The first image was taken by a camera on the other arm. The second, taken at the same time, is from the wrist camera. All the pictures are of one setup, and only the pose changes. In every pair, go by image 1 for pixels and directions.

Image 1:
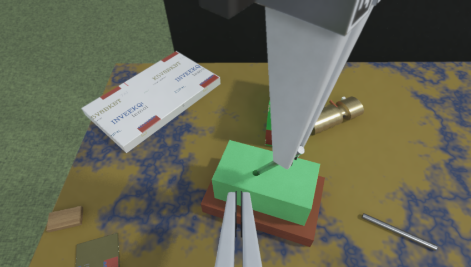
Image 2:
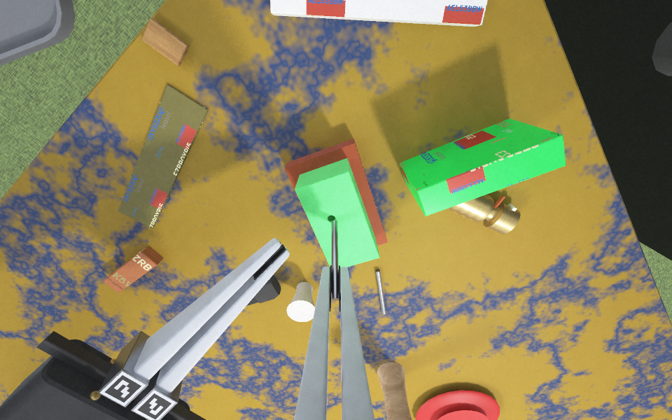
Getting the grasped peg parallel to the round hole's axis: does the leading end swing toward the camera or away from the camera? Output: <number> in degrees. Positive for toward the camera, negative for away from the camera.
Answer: 15
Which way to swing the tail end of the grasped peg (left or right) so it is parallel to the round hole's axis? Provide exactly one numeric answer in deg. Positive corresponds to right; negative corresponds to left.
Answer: -24
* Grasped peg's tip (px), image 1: (259, 171)
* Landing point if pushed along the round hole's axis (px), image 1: (259, 171)
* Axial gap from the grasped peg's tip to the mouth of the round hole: 0.0012 m

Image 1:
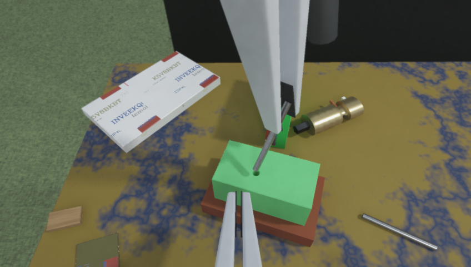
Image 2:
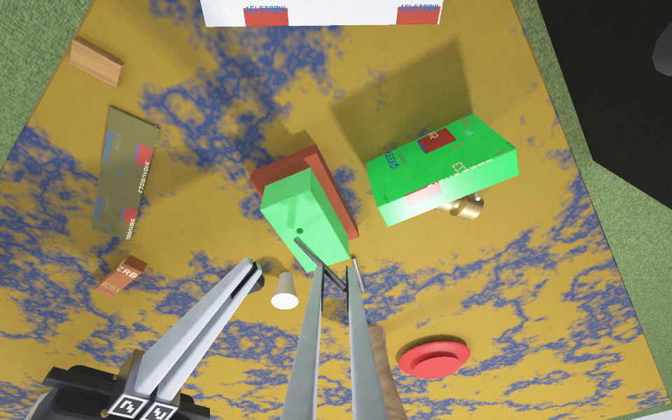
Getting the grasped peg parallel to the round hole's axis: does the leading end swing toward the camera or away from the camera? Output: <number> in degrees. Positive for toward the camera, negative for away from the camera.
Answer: -29
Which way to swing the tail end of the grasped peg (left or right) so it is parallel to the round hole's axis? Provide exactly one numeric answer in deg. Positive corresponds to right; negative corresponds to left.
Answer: -20
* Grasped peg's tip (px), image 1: (255, 169)
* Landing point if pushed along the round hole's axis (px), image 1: (255, 175)
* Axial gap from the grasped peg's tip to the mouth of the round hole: 0.0073 m

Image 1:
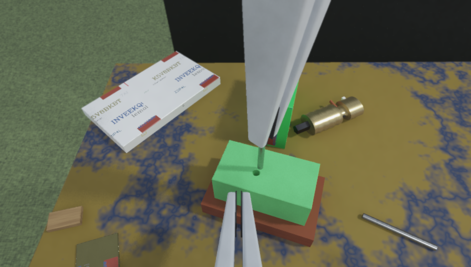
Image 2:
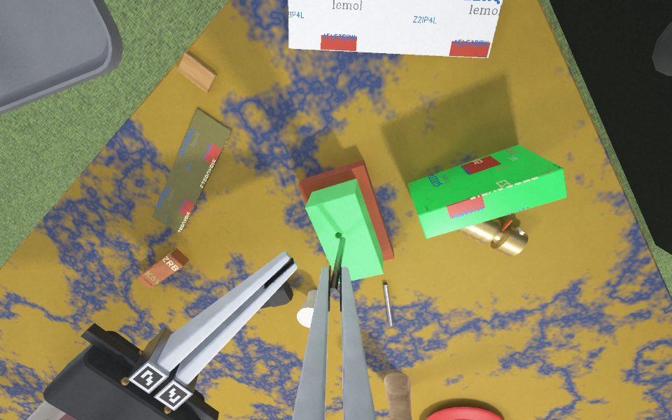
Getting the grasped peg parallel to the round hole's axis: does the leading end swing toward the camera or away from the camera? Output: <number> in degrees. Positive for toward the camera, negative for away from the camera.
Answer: 2
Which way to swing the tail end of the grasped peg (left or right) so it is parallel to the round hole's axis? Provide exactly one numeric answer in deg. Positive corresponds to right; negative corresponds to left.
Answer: 0
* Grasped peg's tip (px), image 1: (260, 166)
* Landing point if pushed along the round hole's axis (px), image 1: (259, 169)
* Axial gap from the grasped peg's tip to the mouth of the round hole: 0.0039 m

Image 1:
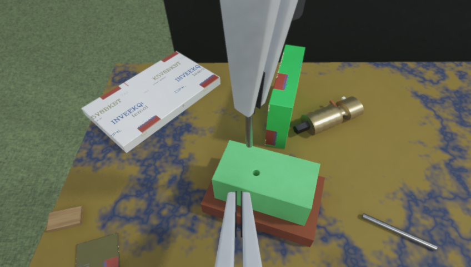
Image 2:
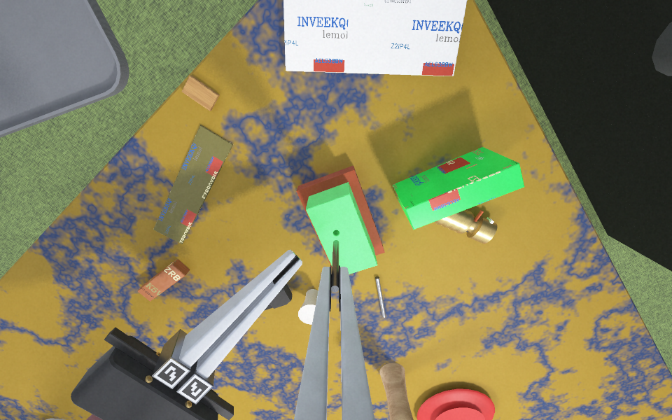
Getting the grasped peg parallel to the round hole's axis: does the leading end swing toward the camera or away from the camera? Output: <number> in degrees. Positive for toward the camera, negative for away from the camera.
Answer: 0
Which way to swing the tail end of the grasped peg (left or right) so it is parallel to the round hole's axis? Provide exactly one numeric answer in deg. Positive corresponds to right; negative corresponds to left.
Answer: 1
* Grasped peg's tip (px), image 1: (249, 145)
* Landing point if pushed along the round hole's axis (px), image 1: (248, 167)
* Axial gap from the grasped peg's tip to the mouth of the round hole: 0.0281 m

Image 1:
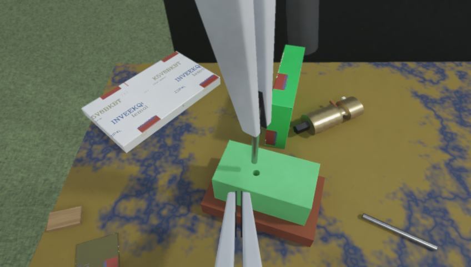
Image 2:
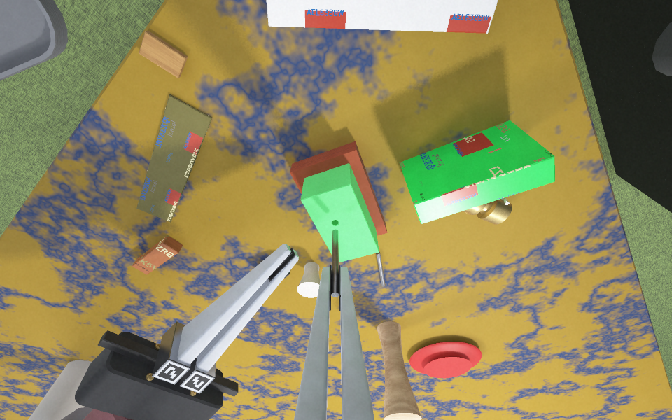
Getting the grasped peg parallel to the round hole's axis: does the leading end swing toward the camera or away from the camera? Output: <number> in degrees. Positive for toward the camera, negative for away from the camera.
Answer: 0
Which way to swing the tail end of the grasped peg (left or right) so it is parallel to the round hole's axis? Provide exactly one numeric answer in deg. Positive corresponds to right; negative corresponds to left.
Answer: 0
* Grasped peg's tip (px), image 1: (254, 161)
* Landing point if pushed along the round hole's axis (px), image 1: (253, 170)
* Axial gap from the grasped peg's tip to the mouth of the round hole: 0.0124 m

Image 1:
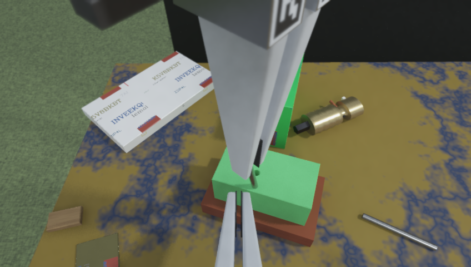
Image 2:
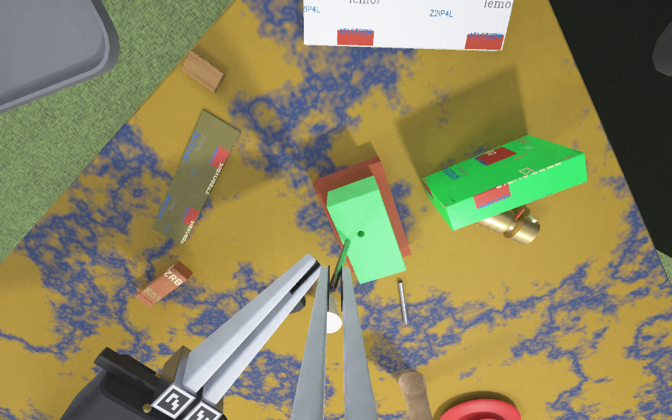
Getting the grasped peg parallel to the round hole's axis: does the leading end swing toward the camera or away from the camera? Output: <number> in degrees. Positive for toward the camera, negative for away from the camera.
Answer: 9
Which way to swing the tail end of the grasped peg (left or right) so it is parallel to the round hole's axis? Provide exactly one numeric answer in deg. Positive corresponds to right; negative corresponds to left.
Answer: 7
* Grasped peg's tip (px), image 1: (254, 185)
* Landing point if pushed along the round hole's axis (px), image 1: (254, 186)
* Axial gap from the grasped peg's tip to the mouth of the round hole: 0.0008 m
